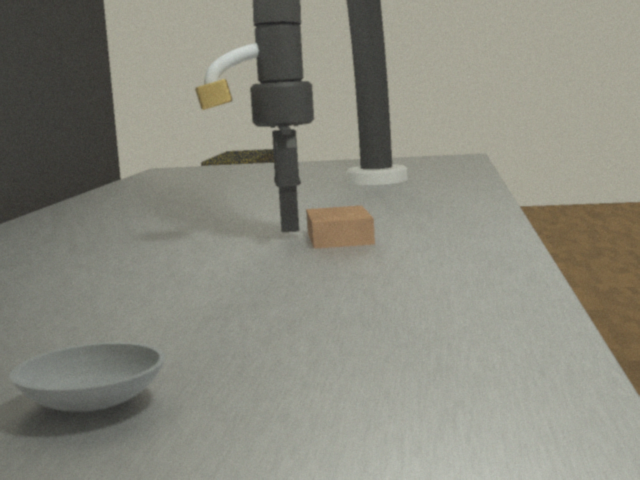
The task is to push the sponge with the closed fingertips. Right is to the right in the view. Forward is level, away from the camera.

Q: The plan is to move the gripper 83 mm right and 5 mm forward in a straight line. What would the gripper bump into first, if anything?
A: The sponge
